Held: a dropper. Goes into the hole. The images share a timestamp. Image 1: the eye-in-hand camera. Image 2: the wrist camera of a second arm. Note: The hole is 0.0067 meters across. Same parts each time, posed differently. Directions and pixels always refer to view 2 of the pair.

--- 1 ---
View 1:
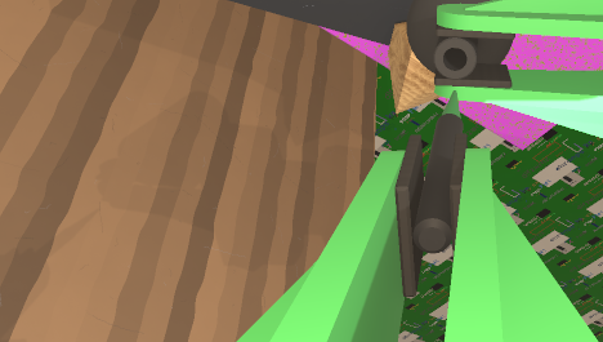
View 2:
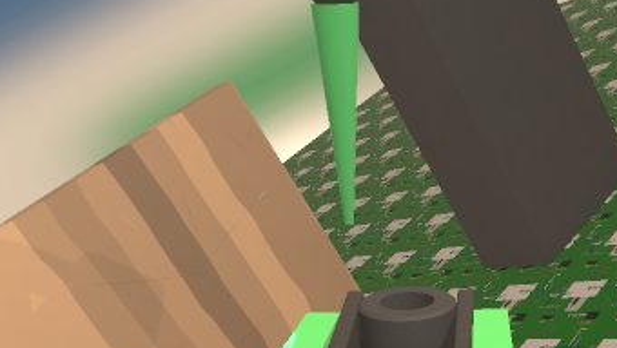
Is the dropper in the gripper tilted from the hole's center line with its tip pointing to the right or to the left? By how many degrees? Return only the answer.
0°

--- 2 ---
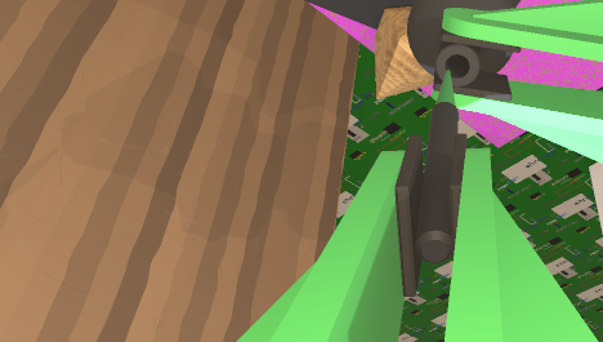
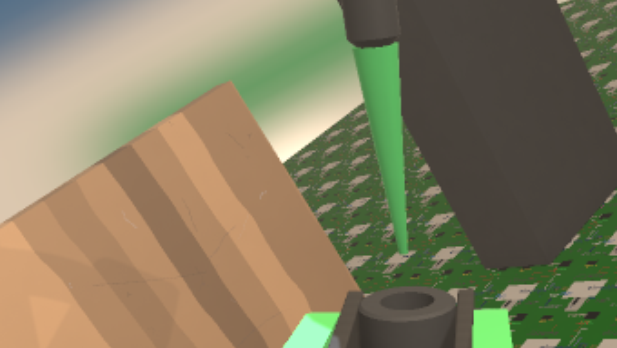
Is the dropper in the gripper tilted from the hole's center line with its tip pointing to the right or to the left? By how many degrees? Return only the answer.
5° right
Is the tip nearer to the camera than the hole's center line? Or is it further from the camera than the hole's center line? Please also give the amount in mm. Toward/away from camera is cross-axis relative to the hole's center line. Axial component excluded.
2 mm further

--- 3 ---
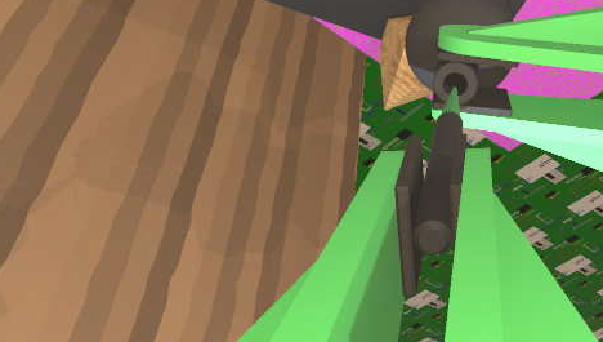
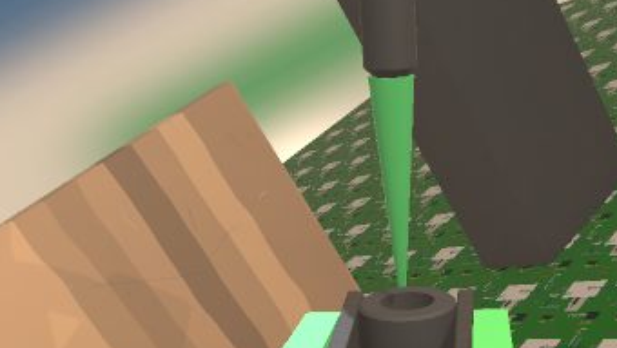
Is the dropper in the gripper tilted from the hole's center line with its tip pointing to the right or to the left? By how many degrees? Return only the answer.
0°

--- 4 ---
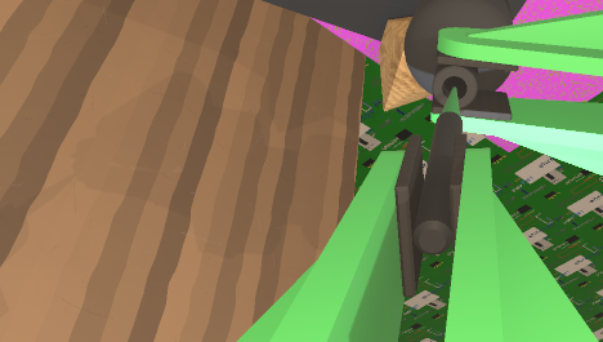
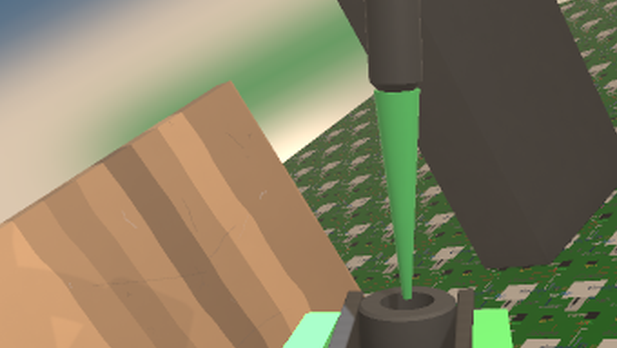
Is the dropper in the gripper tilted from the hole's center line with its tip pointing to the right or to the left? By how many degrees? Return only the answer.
0°
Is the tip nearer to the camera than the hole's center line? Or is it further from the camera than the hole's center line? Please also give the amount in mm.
0 mm

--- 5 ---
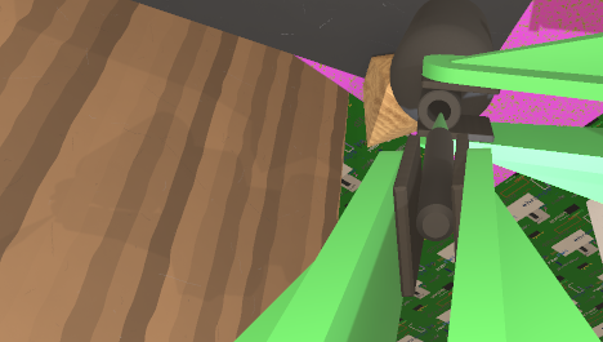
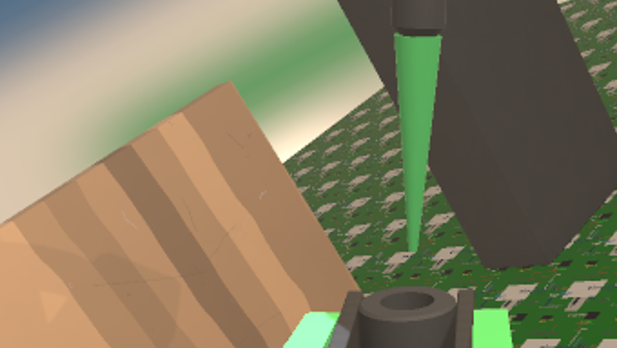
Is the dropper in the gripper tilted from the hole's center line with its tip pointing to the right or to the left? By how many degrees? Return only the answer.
4° left
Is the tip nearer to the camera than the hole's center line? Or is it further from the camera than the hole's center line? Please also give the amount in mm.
1 mm nearer
